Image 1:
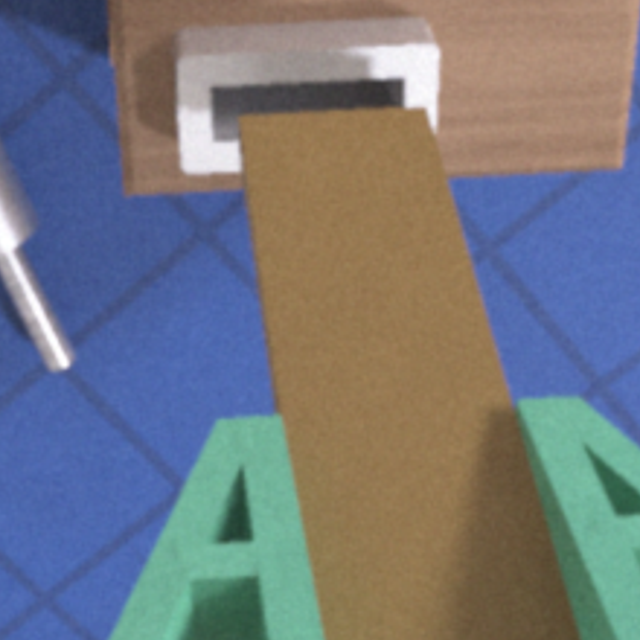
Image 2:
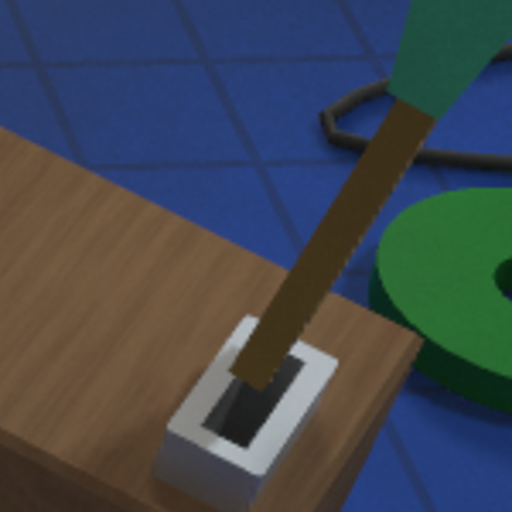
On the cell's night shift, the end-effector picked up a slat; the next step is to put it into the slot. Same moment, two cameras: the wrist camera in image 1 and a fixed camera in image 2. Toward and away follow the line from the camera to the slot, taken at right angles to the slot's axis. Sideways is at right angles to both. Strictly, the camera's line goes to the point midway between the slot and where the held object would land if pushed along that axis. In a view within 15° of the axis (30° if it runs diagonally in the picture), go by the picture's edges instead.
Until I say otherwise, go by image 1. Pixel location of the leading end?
(332, 130)
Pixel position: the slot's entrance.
(308, 110)
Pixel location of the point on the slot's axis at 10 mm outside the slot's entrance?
(320, 154)
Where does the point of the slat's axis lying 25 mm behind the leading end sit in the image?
(365, 287)
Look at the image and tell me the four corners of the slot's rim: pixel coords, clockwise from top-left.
(210, 86), (406, 76), (404, 133), (212, 143)
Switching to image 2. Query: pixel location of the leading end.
(272, 342)
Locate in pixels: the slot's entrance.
(253, 393)
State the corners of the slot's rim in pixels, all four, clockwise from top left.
(261, 339), (306, 362), (246, 450), (200, 426)
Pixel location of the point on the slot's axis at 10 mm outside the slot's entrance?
(283, 328)
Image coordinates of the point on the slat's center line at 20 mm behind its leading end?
(351, 216)
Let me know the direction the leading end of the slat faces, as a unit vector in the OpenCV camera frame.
[-0.25, 0.65, 0.72]
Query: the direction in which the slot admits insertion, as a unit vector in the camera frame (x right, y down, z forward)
[-0.16, 0.71, 0.69]
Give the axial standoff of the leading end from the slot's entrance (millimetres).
6
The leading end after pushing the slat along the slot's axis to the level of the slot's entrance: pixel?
(253, 384)
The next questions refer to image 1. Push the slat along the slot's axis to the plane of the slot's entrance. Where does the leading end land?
(324, 102)
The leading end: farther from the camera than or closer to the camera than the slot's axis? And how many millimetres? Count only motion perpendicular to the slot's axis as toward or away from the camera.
0 mm
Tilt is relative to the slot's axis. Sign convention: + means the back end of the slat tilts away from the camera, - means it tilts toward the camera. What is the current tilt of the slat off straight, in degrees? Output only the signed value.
+6
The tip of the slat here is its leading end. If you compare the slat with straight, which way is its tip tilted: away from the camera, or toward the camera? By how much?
Toward the camera, 6 degrees
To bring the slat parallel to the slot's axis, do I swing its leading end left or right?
left
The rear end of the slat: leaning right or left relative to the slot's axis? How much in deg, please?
2° left
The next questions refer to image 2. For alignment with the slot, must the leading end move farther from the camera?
no
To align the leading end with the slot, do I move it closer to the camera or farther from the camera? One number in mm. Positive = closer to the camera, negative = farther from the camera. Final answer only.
2
